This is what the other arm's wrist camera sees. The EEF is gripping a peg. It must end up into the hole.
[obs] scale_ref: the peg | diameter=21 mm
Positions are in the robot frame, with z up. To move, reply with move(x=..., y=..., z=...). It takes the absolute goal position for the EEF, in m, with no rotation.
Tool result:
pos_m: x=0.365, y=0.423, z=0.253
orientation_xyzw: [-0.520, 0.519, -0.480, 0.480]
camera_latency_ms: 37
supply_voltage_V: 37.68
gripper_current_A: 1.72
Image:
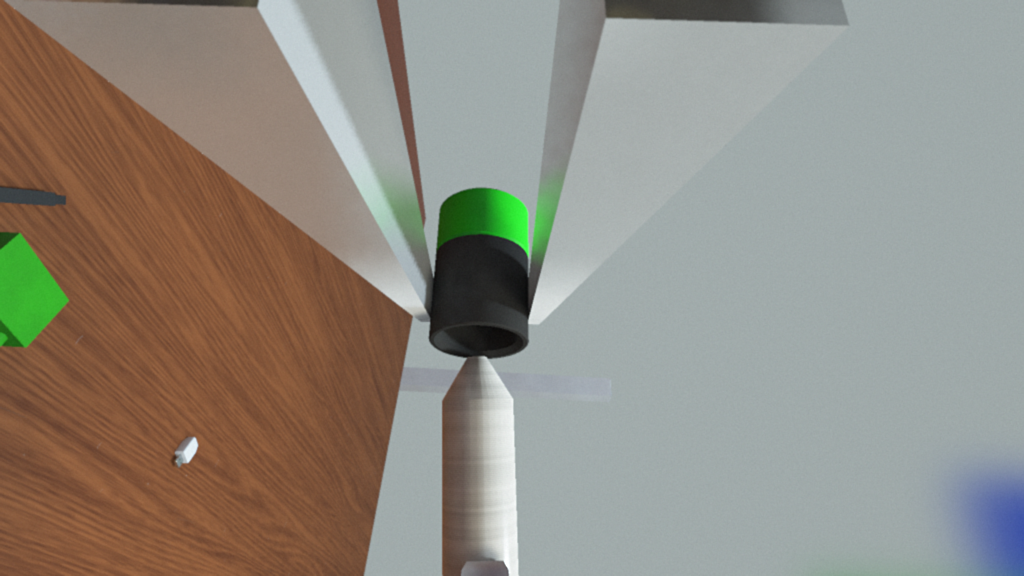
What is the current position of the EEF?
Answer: x=0.365, y=0.423, z=0.253
